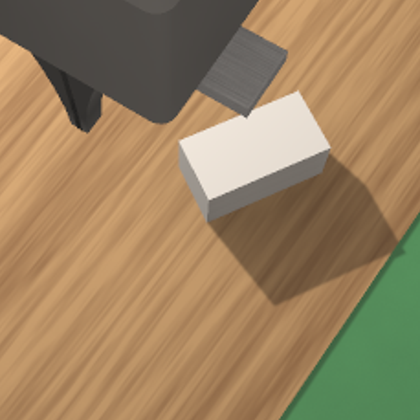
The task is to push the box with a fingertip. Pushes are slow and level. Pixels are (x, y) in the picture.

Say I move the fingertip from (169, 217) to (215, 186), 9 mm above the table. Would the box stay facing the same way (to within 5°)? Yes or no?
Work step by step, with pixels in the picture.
In the picture, it goes mostly right.
The center of mass is at (252, 157). Projected to the push's height, it's at (251, 162).
The push's line passes through the center of mass.
Pushing right, through the center of mass, slides it with almost no turn.
Answer: Yes
